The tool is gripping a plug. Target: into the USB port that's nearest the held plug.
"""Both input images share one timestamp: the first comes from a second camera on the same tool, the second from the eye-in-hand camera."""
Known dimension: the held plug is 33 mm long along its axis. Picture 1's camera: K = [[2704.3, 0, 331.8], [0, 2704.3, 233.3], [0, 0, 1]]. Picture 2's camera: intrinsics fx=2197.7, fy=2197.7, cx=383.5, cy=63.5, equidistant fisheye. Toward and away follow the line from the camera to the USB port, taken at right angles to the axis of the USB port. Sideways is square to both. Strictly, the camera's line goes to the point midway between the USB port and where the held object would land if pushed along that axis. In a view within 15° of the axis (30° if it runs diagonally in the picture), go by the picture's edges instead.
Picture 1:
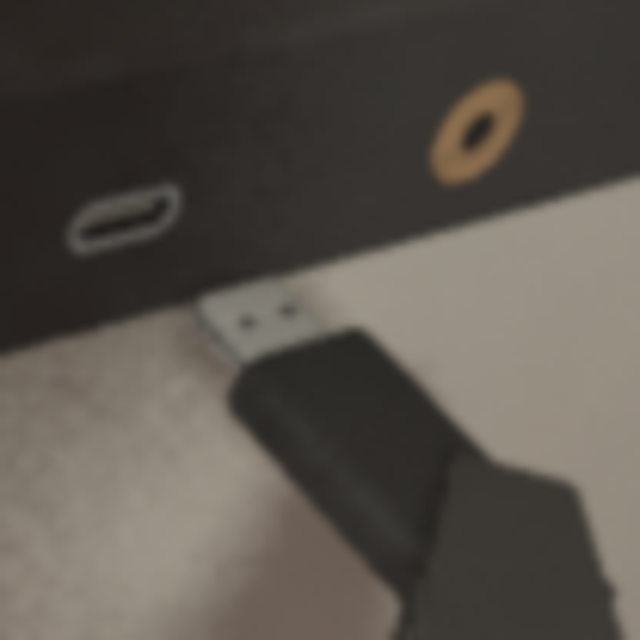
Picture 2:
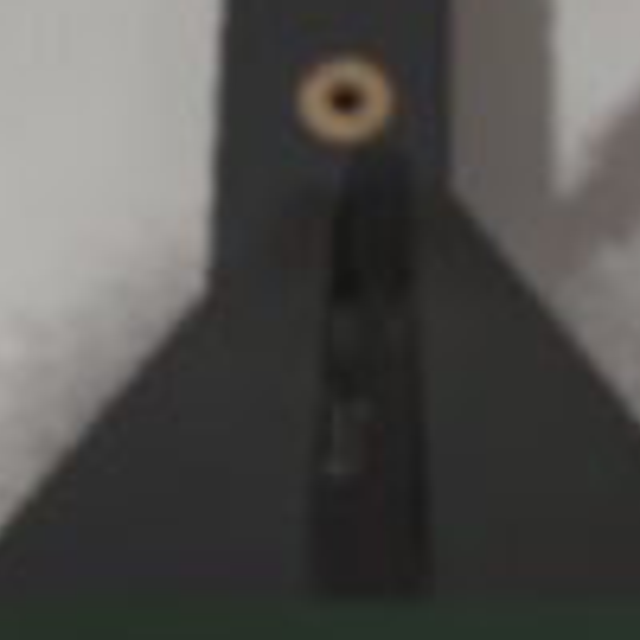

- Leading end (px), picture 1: (232, 298)
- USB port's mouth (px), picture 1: (124, 218)
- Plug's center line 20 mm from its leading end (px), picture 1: (416, 496)
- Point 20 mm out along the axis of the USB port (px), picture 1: (307, 385)
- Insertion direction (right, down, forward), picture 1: [-0.64, -0.55, 0.53]
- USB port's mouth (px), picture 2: (339, 425)
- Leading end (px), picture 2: (342, 368)
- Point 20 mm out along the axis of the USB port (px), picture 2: (337, 344)
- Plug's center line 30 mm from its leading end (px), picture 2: (376, 228)
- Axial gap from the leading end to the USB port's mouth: 10.1 mm
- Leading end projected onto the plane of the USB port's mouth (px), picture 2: (342, 408)
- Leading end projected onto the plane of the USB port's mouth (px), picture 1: (143, 217)
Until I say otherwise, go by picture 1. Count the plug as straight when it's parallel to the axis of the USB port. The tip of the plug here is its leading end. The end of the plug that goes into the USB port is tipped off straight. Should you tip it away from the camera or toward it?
away
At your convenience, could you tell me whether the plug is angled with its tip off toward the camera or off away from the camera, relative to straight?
Toward
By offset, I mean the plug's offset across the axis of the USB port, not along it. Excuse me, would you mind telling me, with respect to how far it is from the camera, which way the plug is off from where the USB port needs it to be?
Too far from the camera
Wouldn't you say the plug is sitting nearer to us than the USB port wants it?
No
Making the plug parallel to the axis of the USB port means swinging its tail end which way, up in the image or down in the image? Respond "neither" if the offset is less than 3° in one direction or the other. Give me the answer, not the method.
Up
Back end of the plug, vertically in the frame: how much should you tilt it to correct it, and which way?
4°, up
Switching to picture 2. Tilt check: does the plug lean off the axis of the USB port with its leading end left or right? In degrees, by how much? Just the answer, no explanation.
Left, 6°
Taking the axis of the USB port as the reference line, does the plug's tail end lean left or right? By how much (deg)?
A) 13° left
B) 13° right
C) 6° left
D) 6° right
D
